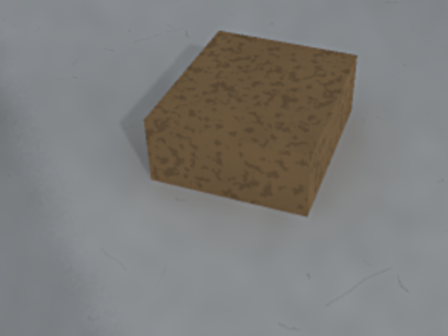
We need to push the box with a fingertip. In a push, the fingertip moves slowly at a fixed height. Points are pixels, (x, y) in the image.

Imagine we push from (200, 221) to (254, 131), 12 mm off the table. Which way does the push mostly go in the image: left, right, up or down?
up

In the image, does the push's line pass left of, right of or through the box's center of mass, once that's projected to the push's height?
Through it

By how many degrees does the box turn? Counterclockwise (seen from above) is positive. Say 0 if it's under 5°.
0
